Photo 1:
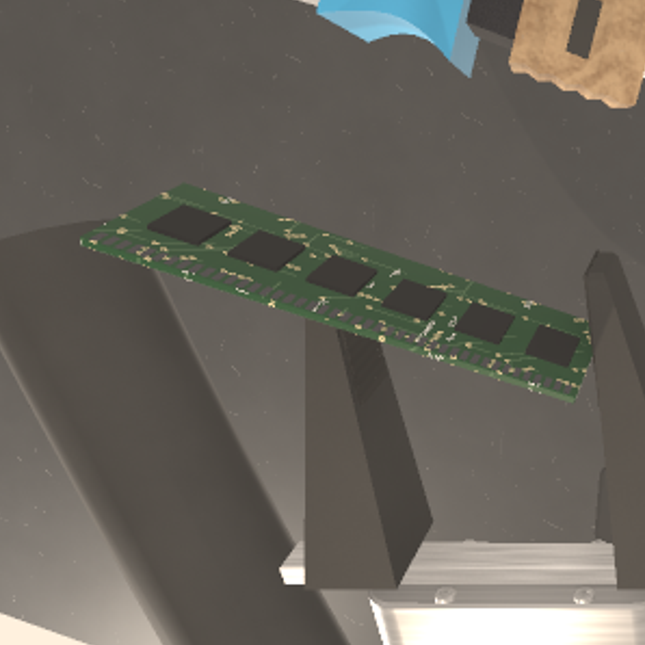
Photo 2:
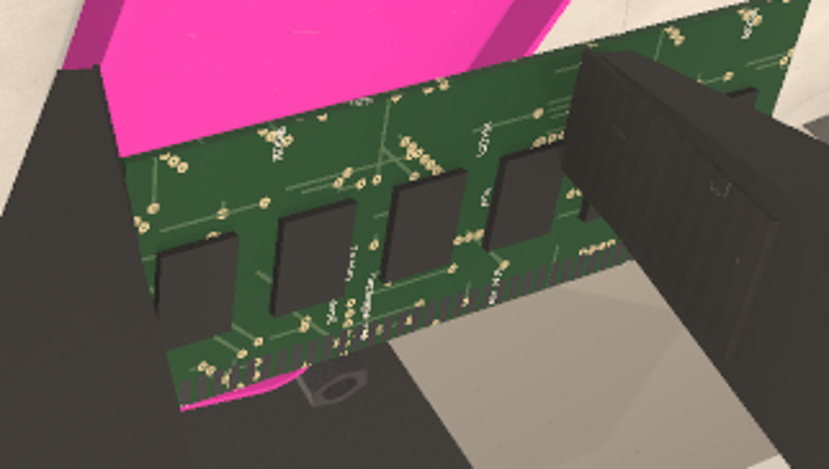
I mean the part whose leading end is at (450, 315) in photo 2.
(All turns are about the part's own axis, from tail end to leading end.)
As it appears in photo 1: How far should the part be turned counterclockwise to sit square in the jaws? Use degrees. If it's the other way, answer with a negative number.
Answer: +21

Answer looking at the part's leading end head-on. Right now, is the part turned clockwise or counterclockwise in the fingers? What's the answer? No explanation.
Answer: clockwise

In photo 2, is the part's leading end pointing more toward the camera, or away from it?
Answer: away

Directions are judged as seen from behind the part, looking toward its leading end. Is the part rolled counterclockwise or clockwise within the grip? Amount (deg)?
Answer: 21° counterclockwise

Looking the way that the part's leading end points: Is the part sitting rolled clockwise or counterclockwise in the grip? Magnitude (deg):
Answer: 21° counterclockwise
